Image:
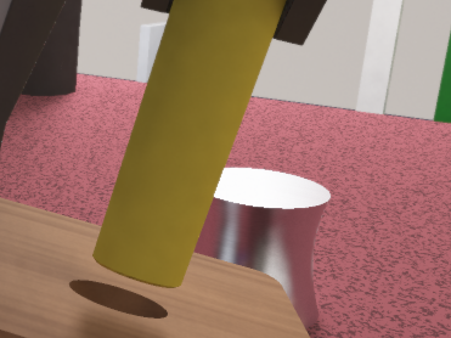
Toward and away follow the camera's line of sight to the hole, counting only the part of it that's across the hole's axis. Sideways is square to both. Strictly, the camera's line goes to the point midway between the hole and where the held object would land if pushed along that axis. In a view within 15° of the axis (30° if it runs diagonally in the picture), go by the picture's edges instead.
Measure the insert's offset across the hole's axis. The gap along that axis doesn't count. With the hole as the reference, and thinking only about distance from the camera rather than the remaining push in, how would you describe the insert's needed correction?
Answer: Closer to the camera

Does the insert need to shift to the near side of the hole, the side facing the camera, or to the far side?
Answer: near

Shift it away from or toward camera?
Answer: Toward

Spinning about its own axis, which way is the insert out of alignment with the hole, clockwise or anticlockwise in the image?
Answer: It's out clockwise.

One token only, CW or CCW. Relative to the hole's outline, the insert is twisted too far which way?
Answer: CW

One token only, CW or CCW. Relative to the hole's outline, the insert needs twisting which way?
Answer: CCW

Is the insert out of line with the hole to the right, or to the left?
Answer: right
